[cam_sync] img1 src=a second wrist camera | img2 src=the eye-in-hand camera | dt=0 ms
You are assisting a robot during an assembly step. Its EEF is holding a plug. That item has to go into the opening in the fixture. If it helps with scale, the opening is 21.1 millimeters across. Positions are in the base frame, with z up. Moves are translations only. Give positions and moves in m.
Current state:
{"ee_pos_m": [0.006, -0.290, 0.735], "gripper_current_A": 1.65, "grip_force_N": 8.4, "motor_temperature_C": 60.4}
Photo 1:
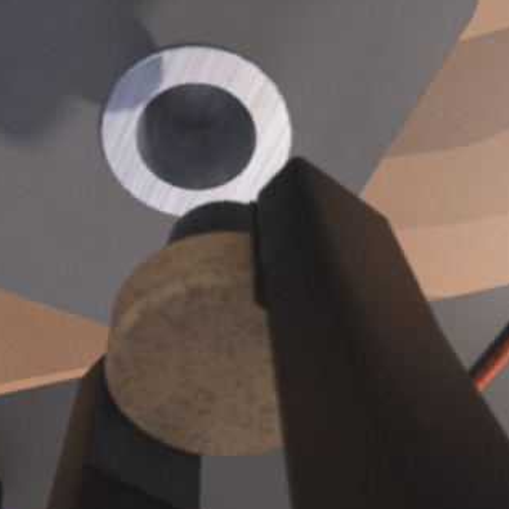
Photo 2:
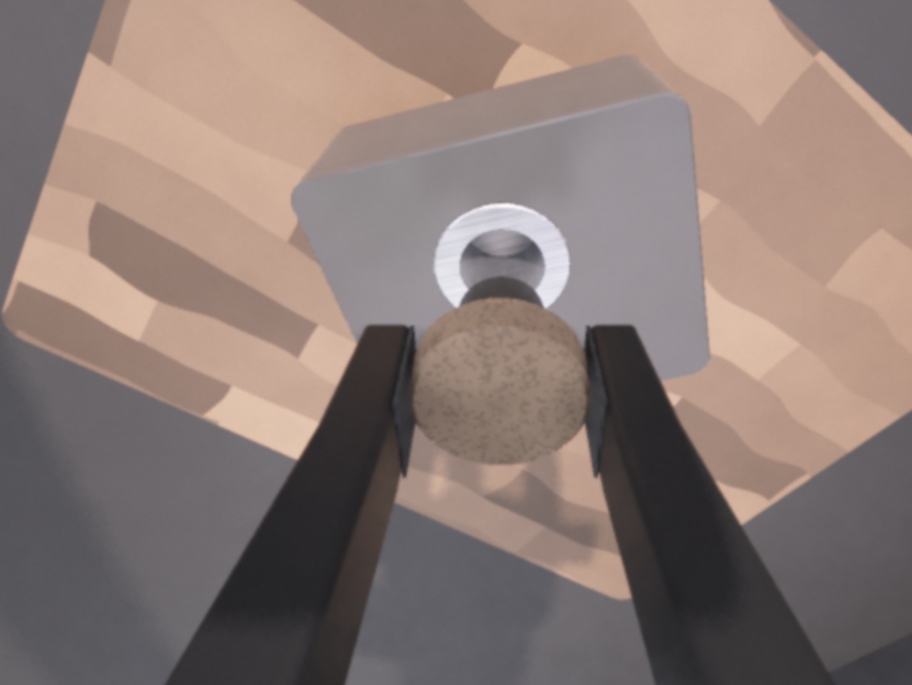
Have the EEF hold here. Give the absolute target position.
[0.006, -0.290, 0.735]
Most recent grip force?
8.4 N
